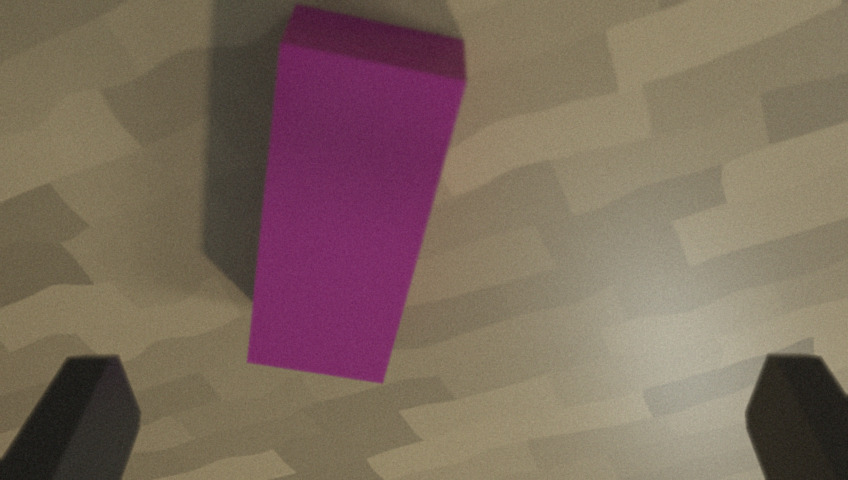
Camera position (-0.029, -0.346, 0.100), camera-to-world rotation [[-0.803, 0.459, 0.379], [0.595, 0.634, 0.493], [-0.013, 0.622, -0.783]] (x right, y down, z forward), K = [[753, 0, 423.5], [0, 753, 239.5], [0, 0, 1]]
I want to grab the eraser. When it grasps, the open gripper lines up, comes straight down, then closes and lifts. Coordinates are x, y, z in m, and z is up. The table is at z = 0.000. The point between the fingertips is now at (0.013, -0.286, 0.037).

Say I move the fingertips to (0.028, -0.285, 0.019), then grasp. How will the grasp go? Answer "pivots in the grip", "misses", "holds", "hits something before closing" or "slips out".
misses
